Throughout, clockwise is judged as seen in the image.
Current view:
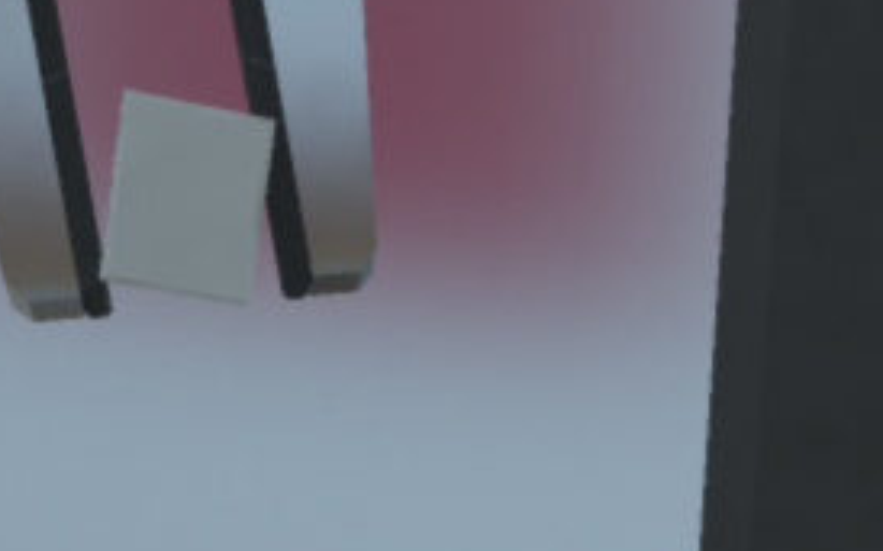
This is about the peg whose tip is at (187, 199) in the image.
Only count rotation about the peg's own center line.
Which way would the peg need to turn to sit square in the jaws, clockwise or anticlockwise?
Anticlockwise
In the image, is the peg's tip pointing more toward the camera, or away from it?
Toward
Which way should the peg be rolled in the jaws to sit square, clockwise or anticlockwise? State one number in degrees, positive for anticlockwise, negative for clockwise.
17
